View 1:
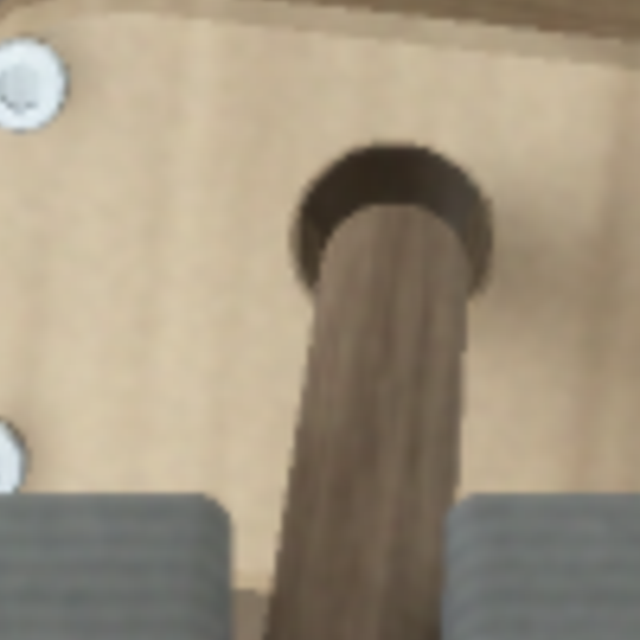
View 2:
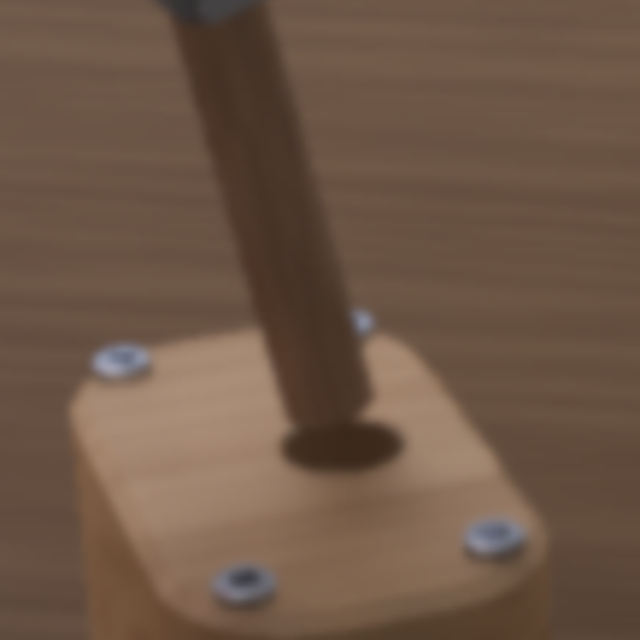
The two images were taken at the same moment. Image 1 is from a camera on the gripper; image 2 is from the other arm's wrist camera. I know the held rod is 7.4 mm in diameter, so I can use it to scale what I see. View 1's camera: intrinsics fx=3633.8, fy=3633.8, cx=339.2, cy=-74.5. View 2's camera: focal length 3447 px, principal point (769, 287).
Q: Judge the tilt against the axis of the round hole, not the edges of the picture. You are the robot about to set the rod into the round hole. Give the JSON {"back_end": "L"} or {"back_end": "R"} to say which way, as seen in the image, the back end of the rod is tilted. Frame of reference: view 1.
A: {"back_end": "L"}
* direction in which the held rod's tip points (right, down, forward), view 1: [0.05, -0.28, 0.96]
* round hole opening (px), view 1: (394, 241)
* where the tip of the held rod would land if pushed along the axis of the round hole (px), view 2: (332, 445)

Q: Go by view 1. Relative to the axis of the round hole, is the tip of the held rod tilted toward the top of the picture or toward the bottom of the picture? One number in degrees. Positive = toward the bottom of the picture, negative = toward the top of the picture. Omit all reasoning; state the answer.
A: -11

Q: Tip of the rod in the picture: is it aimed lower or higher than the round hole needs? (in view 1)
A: higher
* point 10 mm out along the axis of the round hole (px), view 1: (397, 278)
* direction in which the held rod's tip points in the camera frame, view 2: [0.19, 0.88, 0.45]
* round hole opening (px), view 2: (343, 443)

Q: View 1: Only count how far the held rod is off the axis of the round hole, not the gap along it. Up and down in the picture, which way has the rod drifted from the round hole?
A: Down
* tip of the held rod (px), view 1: (395, 273)
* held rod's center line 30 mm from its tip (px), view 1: (368, 540)
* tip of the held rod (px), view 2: (330, 404)
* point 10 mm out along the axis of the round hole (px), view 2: (337, 331)
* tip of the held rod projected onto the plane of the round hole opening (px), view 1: (393, 259)

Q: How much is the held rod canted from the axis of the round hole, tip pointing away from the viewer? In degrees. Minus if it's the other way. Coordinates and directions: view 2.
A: 1
